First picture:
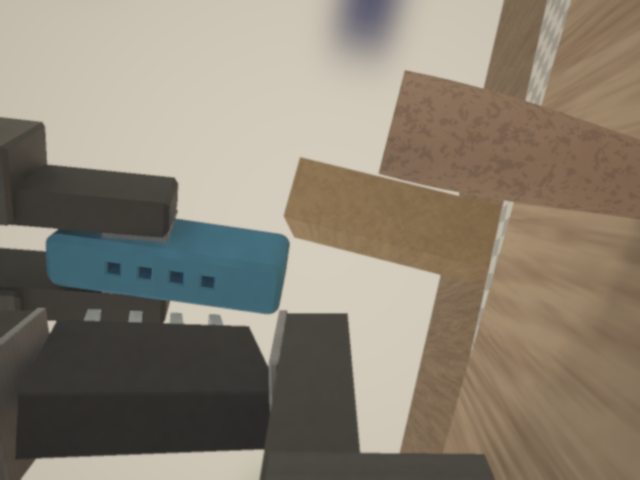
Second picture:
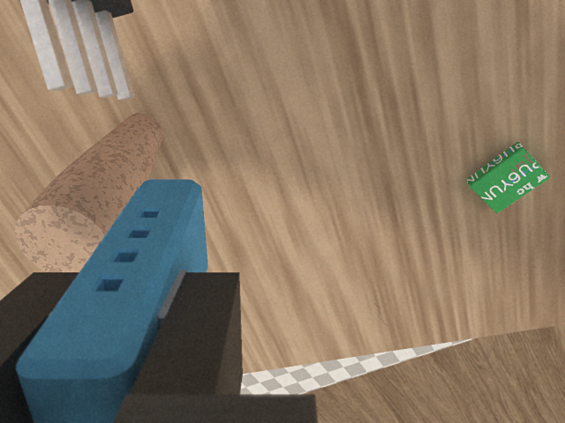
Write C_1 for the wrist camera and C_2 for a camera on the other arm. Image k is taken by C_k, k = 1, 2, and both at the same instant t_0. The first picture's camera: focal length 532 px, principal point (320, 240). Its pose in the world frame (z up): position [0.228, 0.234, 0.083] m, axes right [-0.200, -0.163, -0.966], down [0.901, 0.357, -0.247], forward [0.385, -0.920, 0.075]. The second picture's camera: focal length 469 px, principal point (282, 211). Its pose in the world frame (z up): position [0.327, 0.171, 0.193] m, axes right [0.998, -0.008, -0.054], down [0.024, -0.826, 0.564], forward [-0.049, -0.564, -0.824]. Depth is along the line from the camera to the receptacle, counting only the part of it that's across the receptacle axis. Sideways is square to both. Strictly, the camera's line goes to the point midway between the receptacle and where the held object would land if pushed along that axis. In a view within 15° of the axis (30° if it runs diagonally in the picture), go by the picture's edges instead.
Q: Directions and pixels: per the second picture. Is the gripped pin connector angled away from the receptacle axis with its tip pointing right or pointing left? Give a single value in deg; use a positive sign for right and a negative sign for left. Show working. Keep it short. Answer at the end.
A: Tip at (98, 94)
10 mm back along its center line: (80, 32)
If it were straight, that would be at (87, 29)
The difference has a component of 7.8 px left
At about 6.78 px/mm, that's 7.8 / 6.78 = 1.2 mm
Its back end leans asin(1.2 / 10) = 7° that way, so its tip points right
Answer: 7
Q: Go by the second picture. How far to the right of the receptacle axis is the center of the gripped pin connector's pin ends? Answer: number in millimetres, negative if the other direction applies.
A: -1.3
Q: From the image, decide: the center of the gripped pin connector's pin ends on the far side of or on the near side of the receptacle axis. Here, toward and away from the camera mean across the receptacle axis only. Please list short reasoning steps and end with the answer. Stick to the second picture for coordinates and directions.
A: The second picture: tip at (98, 94), receptacle at (131, 243)
The first picture: tip at (156, 317), receptacle at (160, 276)
Let g be the gap along the axis, d the offset away from the second picture's camera, and s the offset to the right in the second picture
s ≈ -1.3 mm
In the second picture it looks 25.1 mm out along the axis: 0.88 g + 0.48 d = 25.1
In the first picture it looks 7.7 mm out along the axis: 0.53 g - 0.63 d + 0.57 s = 7.7
Solving: g = 24.6 mm, d = 7.3 mm
Answer: Far side
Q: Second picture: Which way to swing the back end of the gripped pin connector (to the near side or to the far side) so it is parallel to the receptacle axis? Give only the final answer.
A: Near side
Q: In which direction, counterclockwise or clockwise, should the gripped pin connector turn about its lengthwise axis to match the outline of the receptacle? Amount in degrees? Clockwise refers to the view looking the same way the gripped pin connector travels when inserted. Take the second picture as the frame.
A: 1° counterclockwise
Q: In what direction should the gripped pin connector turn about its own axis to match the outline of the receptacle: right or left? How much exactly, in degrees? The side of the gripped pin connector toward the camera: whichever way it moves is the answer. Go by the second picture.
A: 1° right
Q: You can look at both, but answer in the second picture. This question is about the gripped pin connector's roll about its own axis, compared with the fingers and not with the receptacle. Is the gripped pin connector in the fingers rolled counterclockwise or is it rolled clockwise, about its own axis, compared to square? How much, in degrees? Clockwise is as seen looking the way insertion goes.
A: 8° clockwise
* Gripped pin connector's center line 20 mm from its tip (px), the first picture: (155, 355)
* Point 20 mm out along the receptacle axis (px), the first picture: (132, 317)
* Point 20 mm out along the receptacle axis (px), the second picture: (113, 132)
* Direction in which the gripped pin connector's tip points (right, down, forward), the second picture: [0.23, 0.96, 0.16]
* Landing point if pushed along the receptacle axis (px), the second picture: (121, 226)
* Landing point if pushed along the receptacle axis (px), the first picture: (186, 266)
